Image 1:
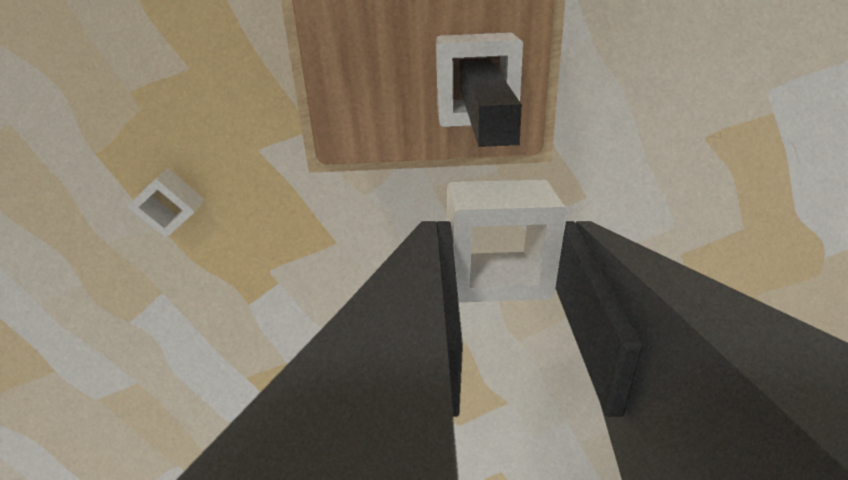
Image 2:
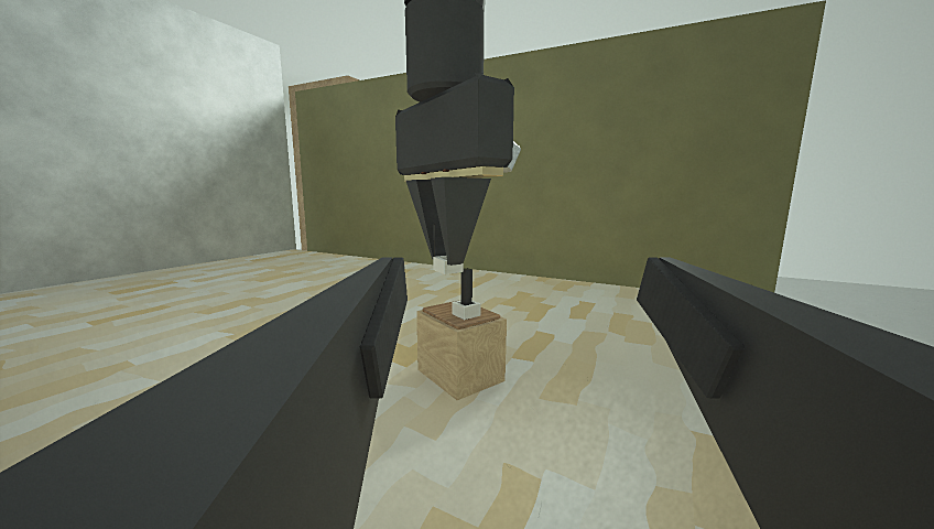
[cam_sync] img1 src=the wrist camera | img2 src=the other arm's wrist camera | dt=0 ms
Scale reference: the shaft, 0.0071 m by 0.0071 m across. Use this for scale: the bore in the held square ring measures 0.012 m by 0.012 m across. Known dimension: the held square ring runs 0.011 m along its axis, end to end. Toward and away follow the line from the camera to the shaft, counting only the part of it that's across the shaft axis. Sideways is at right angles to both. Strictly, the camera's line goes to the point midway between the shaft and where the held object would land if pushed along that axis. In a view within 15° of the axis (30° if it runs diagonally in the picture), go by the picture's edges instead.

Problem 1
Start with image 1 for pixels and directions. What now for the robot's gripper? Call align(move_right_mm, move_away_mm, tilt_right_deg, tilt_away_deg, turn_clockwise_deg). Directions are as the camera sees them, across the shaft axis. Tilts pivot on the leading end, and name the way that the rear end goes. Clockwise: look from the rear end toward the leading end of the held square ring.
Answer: align(6.7, -17.4, -2, -1, -2)

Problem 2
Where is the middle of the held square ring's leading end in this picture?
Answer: [494, 225]

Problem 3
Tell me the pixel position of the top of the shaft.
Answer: [499, 126]

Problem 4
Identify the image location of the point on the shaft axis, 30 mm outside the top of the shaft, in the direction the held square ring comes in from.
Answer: [537, 204]

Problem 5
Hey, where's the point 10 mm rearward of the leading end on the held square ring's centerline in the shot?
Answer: [505, 253]

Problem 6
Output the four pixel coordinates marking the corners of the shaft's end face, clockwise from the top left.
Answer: [478, 106], [521, 104], [519, 145], [478, 147]

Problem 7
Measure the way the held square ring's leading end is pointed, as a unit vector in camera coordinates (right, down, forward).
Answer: [-0.06, -0.49, 0.87]

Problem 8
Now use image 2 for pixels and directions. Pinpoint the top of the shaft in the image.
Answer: [466, 269]

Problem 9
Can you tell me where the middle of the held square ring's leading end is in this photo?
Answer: [448, 271]

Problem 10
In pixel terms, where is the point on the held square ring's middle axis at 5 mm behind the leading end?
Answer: [448, 265]

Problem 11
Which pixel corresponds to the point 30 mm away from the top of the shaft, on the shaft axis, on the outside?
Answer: [466, 233]

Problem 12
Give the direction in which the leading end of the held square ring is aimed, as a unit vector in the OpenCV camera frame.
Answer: [-0.03, 0.97, 0.23]

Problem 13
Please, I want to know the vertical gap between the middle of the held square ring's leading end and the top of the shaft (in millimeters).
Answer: 0.6

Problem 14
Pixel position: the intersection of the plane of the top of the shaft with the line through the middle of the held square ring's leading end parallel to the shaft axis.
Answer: [448, 271]

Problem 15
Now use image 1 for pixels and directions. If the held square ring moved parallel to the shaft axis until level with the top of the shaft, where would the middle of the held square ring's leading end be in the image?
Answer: [494, 223]

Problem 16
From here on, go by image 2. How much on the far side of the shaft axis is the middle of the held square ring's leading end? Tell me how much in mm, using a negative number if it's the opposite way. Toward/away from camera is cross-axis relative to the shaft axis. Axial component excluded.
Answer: -10.4

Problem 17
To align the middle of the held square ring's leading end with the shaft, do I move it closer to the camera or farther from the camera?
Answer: Farther
